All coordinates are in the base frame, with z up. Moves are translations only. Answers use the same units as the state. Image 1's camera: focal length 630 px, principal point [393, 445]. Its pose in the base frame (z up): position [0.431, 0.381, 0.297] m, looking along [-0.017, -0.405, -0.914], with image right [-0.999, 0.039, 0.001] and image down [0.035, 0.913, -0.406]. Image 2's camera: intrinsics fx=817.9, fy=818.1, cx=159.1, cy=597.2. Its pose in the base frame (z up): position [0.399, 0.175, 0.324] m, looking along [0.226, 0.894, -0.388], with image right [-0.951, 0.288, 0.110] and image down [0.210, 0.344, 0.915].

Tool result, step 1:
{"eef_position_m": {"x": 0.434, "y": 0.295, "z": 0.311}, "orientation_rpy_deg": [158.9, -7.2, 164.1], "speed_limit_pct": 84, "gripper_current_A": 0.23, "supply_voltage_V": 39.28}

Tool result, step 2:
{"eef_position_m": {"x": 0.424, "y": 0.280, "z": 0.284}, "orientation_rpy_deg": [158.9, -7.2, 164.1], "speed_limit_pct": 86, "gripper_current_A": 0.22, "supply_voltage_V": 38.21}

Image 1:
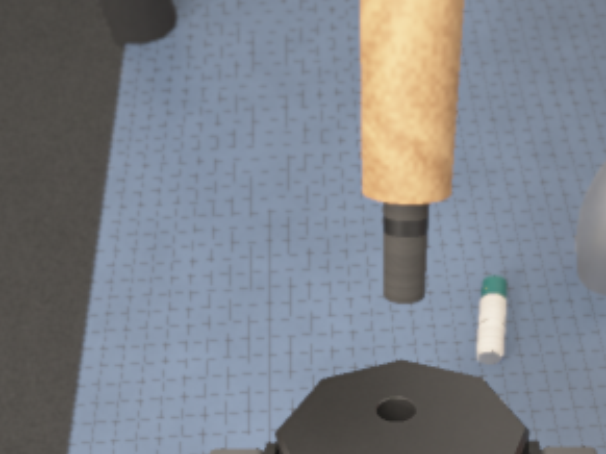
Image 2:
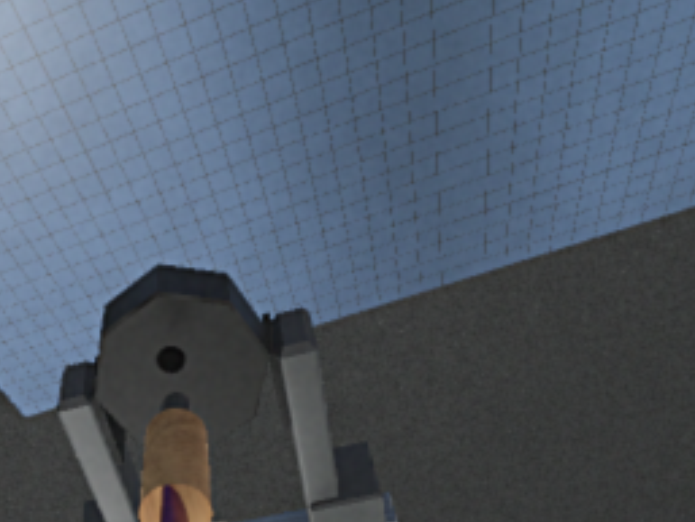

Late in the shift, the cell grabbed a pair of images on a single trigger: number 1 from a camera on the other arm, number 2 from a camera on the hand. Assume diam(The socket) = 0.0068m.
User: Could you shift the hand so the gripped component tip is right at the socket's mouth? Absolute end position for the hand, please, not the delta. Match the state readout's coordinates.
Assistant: {"x": 0.425, "y": 0.289, "z": 0.264}

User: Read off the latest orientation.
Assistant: [158.9, -7.2, 164.1]

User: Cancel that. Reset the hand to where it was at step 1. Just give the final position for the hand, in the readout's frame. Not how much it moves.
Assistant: {"x": 0.434, "y": 0.295, "z": 0.311}
